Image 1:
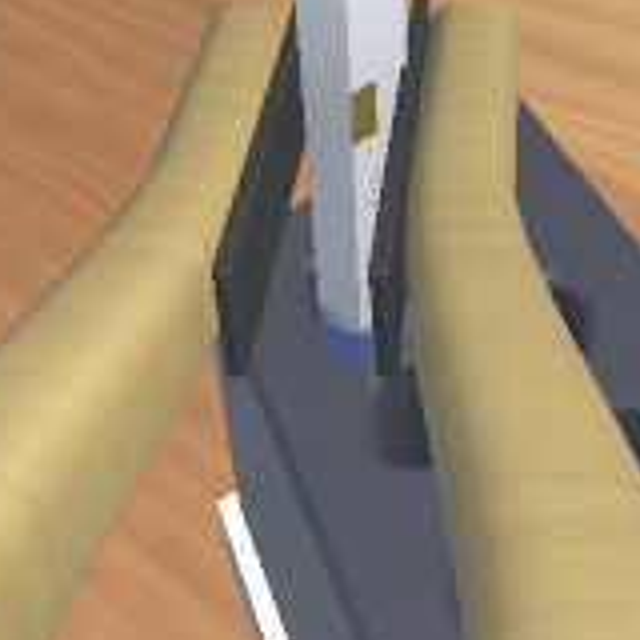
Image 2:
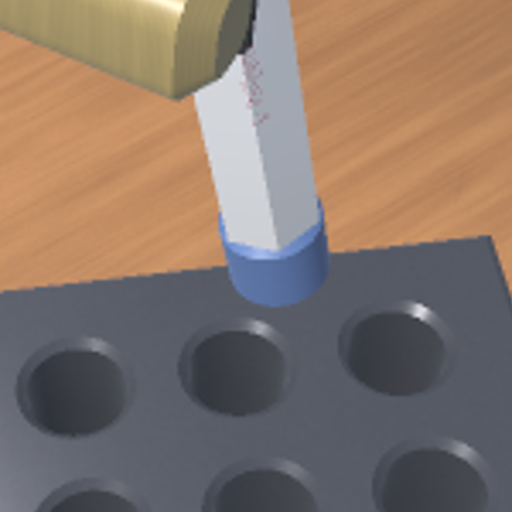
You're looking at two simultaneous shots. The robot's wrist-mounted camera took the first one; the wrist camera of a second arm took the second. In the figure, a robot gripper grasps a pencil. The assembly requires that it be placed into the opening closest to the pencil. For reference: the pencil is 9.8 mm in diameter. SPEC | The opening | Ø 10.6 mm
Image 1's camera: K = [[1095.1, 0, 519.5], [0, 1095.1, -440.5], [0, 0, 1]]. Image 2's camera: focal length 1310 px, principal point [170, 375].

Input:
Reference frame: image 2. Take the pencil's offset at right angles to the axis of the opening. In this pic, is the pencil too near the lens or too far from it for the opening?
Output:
Too far
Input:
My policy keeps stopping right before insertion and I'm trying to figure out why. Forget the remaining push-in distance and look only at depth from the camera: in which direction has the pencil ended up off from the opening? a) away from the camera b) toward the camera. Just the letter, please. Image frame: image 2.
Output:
a
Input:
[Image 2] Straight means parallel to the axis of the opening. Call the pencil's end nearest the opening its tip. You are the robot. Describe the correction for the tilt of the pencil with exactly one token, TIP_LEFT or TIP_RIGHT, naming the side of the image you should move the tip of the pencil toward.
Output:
TIP_LEFT
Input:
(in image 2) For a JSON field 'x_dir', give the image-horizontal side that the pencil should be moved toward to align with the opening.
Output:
left
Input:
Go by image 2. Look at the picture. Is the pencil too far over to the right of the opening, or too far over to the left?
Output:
right
